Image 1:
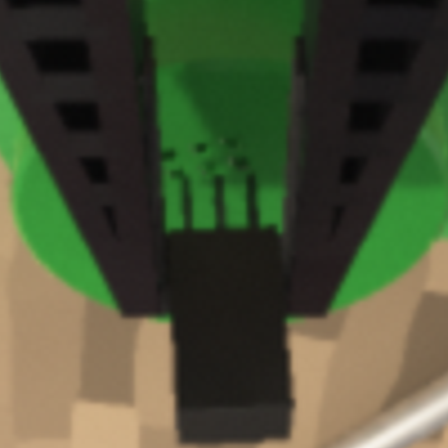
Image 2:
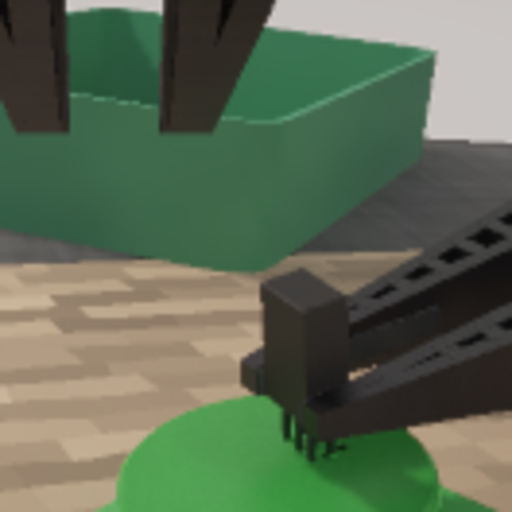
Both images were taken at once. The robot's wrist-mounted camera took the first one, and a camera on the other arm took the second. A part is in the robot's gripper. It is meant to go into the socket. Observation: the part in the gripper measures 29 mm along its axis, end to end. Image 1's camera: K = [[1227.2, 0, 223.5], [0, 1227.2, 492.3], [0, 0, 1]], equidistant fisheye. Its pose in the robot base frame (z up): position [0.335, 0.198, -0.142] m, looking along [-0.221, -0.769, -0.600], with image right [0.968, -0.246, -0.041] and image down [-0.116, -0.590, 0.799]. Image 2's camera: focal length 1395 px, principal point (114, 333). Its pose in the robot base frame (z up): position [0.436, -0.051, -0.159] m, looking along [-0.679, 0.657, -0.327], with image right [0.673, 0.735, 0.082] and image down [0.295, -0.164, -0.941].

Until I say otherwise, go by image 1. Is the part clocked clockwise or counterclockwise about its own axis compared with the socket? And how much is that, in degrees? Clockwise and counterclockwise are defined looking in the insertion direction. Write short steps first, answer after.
Across its tip, its midline runs from (181, 189) to (255, 185)
Matched to the socket, that would run from (182, 194) to (254, 180)
So it's rolled about 14° clockwise
So: Clockwise, 14°

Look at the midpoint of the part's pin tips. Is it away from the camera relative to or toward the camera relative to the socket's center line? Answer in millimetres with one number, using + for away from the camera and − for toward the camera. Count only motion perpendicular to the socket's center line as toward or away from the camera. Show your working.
Image 1: tip at (218, 187), socket at (205, 159)
Image 2: tip at (308, 445), socket at (318, 443)
Let g be the gap along the axis, d the offset away from image 1's camera, and s the offset to the right in image 1
s ≈ 1.4 mm
In image 1 it looks 3.1 mm out along the axis: 0.77 g + 0.63 d = 3.1
In image 2 it looks -0.3 mm out along the axis: 0.84 g - 0.31 d - 0.45 s = -0.3
Solving: g = 1.5 mm, d = 3.1 mm
So: 3.1

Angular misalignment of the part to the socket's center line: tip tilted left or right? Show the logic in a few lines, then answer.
Tip at (218, 187)
20 mm back along its center line: (229, 346)
If it were straight, that would be at (221, 343)
The difference has a component of 7.8 px right
At about 9.92 px/mm, that's 7.8 / 9.92 = 0.8 mm
Its back end leans asin(0.8 / 20) = 2° that way, so its tip points left
So: Left
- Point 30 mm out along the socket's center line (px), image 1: (208, 404)
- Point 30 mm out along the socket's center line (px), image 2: (314, 279)
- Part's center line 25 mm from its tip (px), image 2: (303, 312)
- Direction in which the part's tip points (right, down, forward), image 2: [0.10, 0.85, 0.51]
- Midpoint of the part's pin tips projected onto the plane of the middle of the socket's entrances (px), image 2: (308, 453)
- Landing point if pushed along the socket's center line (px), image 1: (218, 176)
